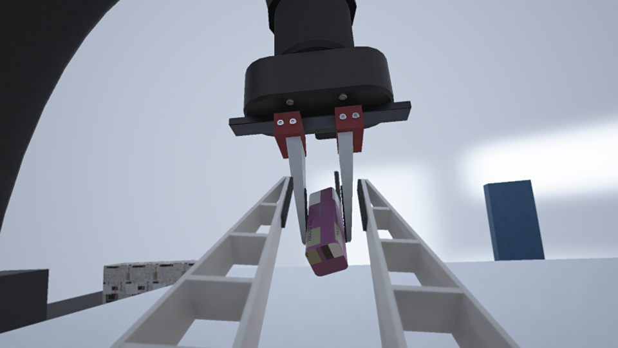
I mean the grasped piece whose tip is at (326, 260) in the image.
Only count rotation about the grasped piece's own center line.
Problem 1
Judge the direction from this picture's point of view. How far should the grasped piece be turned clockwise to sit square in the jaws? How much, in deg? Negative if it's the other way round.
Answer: 16
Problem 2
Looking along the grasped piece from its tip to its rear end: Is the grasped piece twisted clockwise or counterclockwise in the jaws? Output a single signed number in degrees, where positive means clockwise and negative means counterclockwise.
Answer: -16
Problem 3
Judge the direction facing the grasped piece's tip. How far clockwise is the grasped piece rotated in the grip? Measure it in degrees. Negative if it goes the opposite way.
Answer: -16
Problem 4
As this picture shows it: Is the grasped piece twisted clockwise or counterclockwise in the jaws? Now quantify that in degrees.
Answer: Counterclockwise, 16 deg
